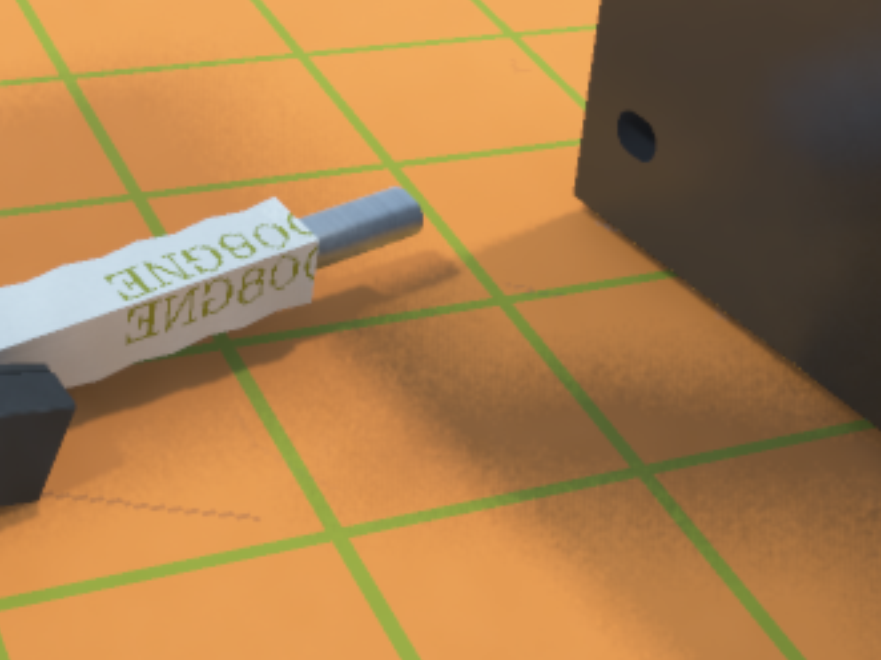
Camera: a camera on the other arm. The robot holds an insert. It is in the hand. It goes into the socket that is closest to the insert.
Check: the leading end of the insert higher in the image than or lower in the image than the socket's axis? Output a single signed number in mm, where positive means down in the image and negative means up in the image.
2.0

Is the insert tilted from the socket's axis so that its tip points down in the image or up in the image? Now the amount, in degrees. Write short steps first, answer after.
Tip at (407, 209)
30 mm back along its center line: (152, 297)
If it were straight, that would be at (142, 273)
The difference has a component of 26.2 px down in the image
At about 10.68 px/mm, that's 26.2 / 10.68 = 2.5 mm
Its back end leans asin(2.5 / 30) = 5° that way, so its tip points up in the image
=> 5 degrees up

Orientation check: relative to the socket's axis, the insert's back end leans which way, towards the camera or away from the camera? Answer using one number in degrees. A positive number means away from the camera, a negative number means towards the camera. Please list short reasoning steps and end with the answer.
If it were straight, the insert would be seen about 59° from end-on
It's seen about 58° from end-on
Its back end leans 59 - 58 = 1° towards the camera, so its tip points away from the camera
=> -1

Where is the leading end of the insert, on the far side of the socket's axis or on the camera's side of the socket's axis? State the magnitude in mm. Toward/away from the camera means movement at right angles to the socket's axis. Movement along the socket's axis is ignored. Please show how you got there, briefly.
Tip at (407, 209), socket at (636, 136)
Gap along the axis ≈ 27.0 mm
Pushed straight in, it lands at (610, 161)
Its miss has a component of 30.7 px away from the camera
Scale that way ≈ 5.39 px/mm
Offset = 30.7 / 5.39 = 5.7 mm
=> 5.7 mm to the far side

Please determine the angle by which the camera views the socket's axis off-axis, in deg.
53

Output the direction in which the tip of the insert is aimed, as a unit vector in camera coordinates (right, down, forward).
[0.76, -0.15, 0.63]

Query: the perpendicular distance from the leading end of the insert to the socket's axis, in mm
6.0
